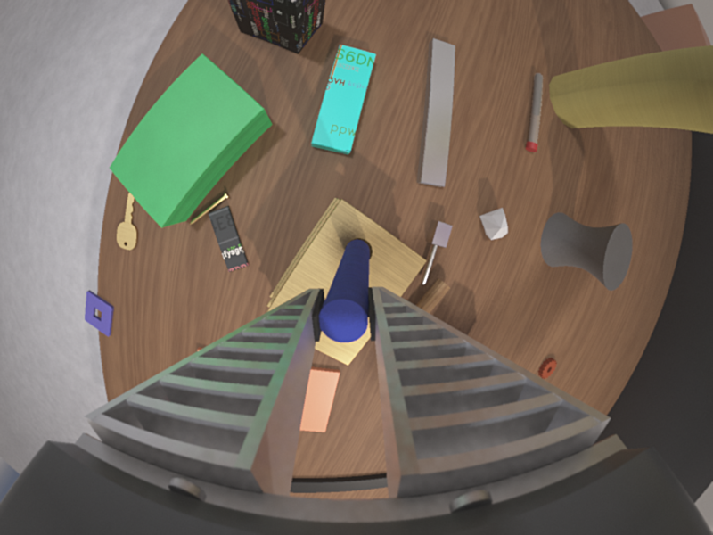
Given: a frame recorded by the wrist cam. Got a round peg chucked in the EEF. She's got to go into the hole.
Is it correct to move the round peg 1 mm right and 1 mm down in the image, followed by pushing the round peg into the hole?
No. Swing the round peg's tail end 12.5 degrees right, pivoting on its tip. Then make that move, and slide it straight in.
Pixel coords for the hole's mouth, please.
(358, 252)
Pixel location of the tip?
(357, 251)
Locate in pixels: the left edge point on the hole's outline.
(344, 252)
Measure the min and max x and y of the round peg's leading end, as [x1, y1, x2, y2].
[345, 239, 369, 263]
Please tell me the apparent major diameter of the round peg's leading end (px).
24 px
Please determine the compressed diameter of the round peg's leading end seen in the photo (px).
24 px
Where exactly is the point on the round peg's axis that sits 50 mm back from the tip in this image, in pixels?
(352, 276)
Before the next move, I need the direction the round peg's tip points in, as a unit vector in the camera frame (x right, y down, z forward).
[0.05, -0.28, 0.96]
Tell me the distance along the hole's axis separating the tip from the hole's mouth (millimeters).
4 mm
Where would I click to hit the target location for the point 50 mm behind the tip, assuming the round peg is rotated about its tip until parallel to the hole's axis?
(375, 273)
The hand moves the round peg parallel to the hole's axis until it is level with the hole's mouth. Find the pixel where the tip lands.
(356, 250)
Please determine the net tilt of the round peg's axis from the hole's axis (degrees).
12.5 degrees
